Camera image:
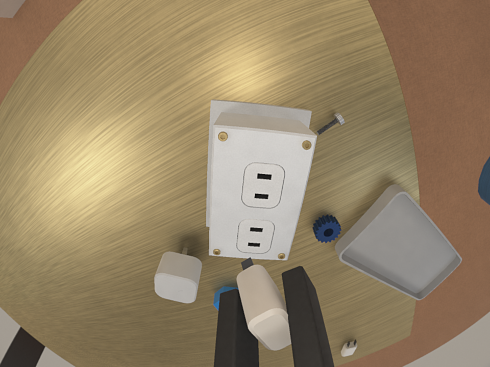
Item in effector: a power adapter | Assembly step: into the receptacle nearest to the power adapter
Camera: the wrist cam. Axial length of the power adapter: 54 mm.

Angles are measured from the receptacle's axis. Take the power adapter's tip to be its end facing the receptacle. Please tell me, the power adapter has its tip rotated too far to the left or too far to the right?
Too far to the left.
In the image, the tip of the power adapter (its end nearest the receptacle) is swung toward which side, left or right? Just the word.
left
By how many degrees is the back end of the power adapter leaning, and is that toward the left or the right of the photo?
10°, toward the right.
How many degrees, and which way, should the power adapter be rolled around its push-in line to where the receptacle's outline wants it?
34° clockwise.
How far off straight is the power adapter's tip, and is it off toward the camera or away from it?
16°, away from the camera
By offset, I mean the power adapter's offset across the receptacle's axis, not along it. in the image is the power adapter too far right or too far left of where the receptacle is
too far left
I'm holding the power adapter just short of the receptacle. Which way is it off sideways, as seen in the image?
Left.
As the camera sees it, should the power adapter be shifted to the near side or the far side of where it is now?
the near side
